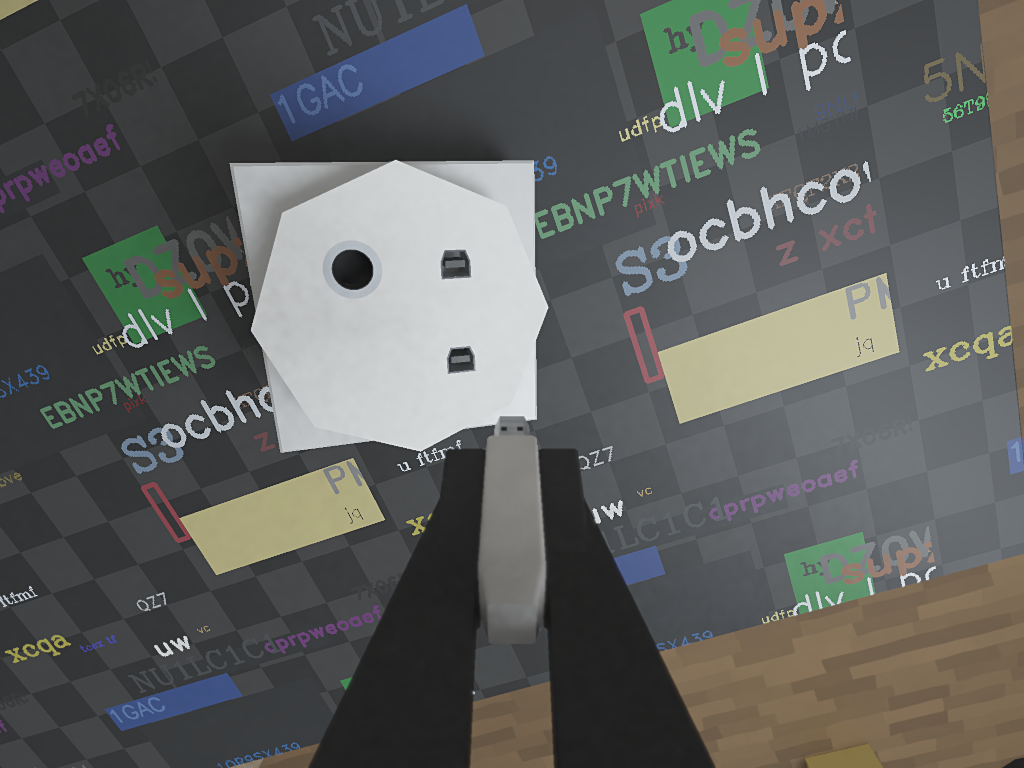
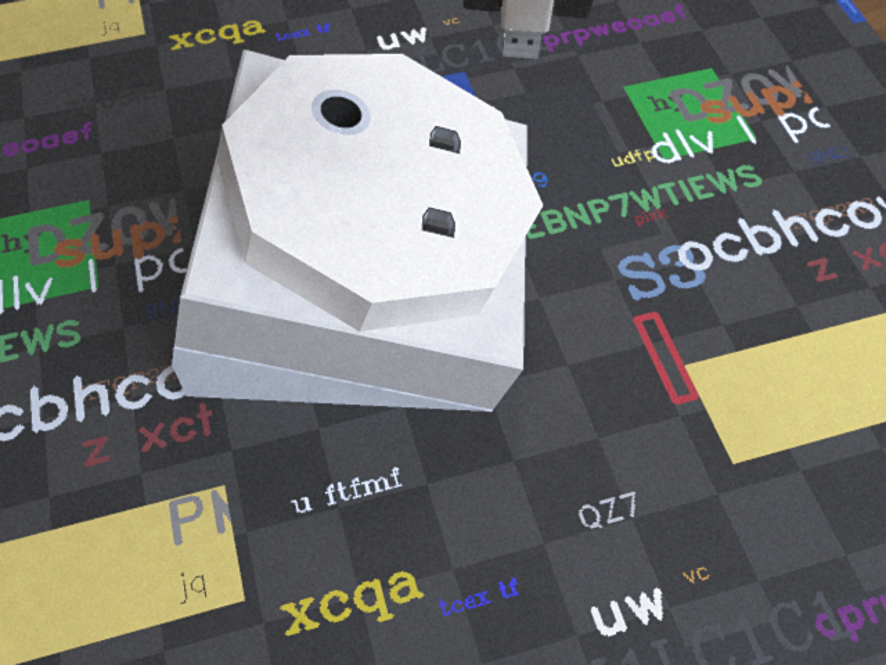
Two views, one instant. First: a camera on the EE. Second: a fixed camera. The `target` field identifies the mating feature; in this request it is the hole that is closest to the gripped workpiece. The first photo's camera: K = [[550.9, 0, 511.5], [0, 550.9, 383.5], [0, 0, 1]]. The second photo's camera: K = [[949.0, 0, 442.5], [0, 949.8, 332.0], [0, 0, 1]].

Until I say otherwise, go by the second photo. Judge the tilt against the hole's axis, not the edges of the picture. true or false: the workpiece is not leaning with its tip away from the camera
false

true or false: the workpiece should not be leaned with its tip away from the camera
true

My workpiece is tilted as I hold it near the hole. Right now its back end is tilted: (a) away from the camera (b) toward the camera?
b

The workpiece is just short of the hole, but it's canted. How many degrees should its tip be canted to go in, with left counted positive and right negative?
+12°

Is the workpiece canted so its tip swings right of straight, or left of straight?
Right

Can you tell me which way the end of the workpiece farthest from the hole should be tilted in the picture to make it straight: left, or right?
Right

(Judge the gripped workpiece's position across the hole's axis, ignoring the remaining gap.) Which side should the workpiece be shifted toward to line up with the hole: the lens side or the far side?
the lens side

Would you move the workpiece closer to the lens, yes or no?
Yes

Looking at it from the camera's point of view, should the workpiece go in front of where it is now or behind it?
front
